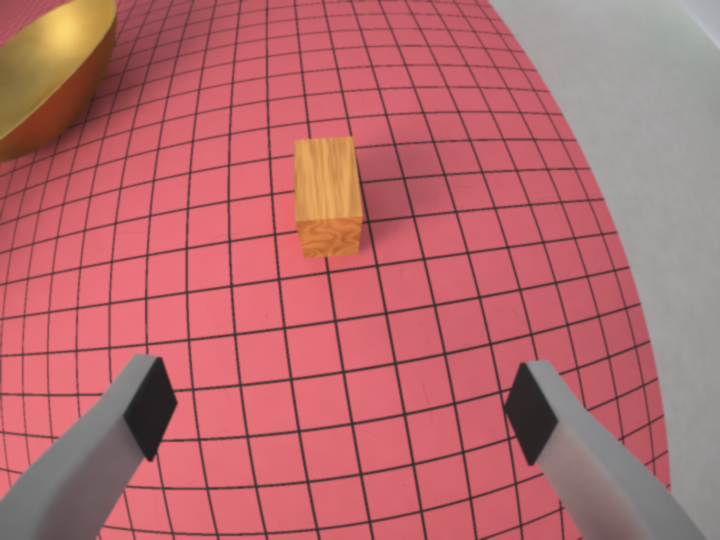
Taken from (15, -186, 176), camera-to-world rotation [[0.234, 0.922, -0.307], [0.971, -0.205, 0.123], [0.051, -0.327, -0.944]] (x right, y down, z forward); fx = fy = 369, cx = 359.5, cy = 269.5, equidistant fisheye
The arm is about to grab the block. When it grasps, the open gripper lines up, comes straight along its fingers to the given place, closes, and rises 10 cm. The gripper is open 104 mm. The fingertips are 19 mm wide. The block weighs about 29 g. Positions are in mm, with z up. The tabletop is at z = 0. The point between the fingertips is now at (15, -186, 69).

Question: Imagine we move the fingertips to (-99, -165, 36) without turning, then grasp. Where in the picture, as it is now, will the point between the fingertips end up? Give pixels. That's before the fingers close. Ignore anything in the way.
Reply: (331, 136)

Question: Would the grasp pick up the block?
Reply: Yes.
